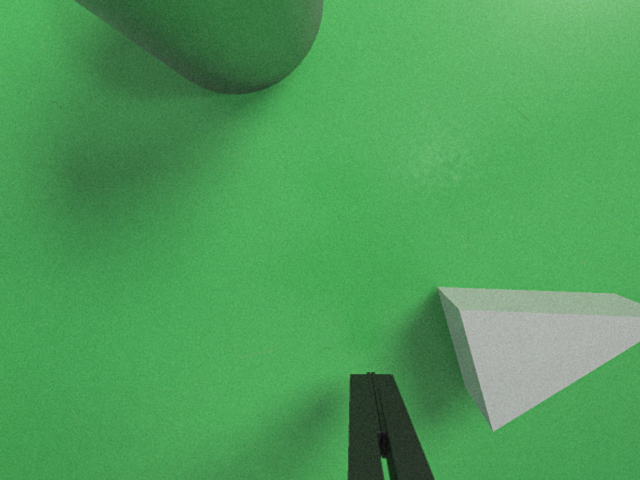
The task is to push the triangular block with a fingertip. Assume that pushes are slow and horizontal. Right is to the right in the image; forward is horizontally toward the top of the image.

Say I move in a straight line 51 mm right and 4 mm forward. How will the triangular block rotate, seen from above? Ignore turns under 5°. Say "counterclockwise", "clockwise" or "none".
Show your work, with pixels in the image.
The push goes from [370, 382] to [534, 373].
In the image, it goes mostly right.
The center of mass is at [521, 337]. Projected to the push's height, it's at [525, 341].
The push's line passes below the center of mass.
Pushing right, below the center of mass, turns it counterclockwise.
Answer: counterclockwise

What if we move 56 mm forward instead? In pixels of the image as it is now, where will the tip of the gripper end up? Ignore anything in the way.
[373, 209]

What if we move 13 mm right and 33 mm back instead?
[408, 479]
